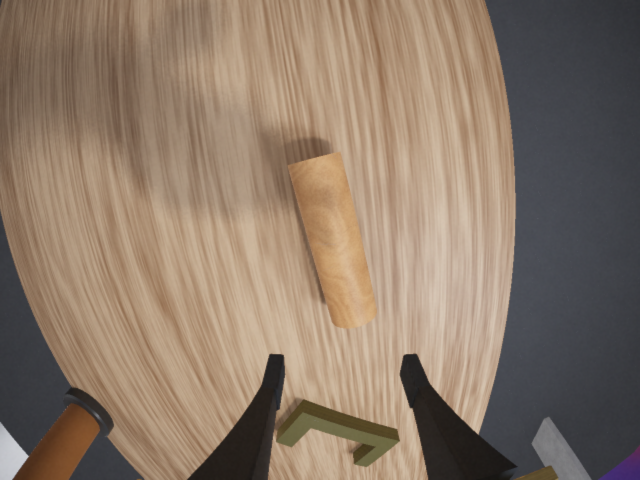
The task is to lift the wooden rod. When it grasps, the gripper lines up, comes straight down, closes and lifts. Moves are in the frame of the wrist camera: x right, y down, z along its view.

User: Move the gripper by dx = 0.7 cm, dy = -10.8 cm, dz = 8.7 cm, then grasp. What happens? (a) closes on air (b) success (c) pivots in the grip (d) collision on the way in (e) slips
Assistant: d
